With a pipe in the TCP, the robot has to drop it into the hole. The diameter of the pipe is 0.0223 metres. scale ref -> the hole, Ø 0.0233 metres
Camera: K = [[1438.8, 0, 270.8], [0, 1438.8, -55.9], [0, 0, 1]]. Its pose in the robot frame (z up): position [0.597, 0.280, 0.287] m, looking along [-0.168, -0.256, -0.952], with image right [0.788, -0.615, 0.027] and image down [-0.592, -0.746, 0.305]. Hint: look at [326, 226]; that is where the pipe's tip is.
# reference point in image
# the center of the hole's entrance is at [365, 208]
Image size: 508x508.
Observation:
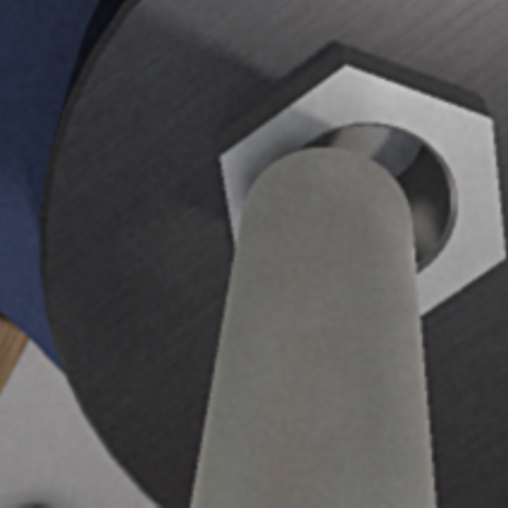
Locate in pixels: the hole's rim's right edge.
[451, 194]
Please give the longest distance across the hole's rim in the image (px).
174
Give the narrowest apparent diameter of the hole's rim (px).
155
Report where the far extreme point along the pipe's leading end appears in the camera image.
[338, 302]
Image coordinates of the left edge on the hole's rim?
[279, 221]
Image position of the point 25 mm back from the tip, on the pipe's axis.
[321, 326]
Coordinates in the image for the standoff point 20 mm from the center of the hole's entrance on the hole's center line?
[379, 288]
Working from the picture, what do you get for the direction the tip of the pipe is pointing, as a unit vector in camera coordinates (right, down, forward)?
[0.06, -0.26, 0.96]
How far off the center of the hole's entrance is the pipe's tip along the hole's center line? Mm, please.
4 mm
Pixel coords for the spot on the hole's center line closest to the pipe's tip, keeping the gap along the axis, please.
[368, 223]
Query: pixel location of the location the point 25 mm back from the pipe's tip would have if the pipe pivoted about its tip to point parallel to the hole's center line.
[340, 334]
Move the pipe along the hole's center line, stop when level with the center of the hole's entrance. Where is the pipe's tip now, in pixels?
[324, 210]
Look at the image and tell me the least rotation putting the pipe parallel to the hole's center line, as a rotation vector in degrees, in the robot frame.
[5, 2, 0]
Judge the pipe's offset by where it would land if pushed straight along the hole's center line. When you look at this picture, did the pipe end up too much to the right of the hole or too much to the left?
left
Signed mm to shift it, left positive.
-5 mm
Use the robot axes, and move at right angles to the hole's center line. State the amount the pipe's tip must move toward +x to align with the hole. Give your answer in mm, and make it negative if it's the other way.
4
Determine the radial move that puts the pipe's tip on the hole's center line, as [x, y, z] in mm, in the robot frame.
[4.5, -3.1, 0.0]
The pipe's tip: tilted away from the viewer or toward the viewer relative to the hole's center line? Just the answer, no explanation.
away
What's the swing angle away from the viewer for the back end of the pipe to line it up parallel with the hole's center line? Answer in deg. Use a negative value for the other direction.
3.2
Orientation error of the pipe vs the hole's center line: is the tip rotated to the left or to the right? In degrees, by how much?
4.3° right
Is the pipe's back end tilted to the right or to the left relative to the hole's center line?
left
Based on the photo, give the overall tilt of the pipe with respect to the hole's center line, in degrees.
5.4
